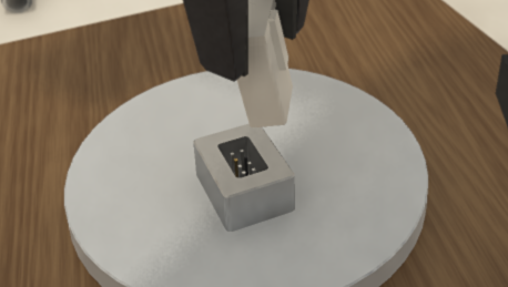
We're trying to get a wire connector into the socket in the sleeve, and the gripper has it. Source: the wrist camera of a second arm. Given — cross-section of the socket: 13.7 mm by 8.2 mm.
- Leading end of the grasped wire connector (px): (272,106)
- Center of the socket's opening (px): (242,156)
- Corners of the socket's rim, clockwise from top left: (216,144), (247,135), (269,168), (236,179)
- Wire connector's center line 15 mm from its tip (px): (256,45)
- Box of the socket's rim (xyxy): [216, 135, 269, 179]
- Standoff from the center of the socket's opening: 27.7 mm
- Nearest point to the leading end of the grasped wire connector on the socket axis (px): (237,59)
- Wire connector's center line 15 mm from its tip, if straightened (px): (270,43)
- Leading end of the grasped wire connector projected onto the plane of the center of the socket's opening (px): (275,208)
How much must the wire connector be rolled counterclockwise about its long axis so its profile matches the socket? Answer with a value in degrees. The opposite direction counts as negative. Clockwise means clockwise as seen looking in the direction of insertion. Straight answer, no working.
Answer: 31
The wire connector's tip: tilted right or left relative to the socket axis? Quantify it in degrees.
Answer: 10° right
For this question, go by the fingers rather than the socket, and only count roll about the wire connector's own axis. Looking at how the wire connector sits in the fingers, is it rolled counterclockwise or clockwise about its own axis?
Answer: Counterclockwise
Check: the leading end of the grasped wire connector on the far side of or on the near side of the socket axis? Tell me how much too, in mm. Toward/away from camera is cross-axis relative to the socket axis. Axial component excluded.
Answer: 18.2 mm to the near side
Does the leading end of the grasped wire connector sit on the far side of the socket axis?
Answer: No
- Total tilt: 10°
